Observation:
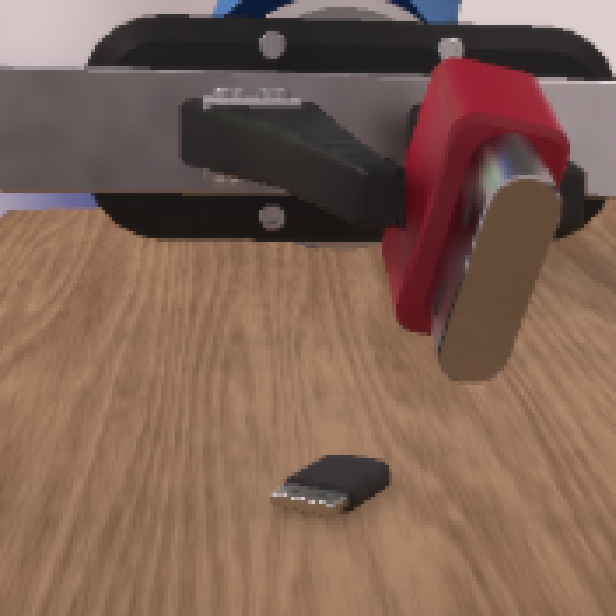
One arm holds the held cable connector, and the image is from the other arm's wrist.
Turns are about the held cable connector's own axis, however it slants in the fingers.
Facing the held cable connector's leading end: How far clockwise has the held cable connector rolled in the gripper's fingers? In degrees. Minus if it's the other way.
12
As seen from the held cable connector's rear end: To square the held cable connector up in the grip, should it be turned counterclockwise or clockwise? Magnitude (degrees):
Clockwise, 12°
